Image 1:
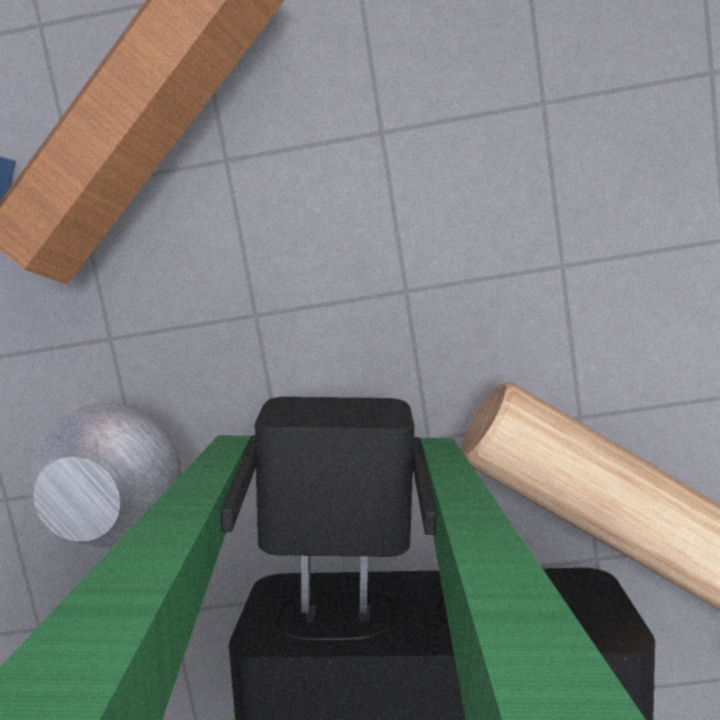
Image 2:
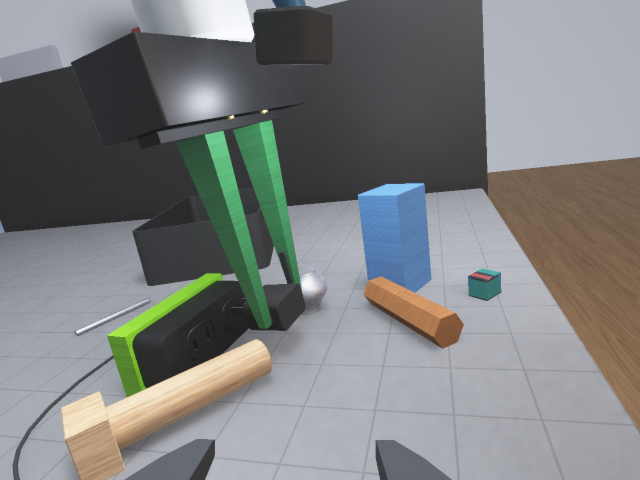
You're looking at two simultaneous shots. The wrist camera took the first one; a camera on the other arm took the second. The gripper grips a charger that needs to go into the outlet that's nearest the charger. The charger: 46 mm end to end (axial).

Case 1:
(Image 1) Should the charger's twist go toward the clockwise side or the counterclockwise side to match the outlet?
clockwise
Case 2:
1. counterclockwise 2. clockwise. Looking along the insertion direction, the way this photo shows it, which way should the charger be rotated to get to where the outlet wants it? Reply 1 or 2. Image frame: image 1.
2
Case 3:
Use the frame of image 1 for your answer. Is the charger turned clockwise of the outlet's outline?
No.
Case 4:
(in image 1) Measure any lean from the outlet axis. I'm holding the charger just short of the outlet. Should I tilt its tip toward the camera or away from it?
Toward the camera.
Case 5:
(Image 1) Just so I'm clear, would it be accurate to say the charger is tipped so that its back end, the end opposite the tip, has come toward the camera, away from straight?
Yes
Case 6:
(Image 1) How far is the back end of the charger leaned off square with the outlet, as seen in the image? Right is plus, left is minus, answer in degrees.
3.3°
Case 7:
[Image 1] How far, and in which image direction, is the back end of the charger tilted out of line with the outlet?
3.3° to the right
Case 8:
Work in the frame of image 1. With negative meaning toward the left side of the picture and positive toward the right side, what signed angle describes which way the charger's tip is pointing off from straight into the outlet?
-3.3°
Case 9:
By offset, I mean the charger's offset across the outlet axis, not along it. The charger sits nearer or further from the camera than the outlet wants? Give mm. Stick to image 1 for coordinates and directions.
Nearer, 4.7 mm.
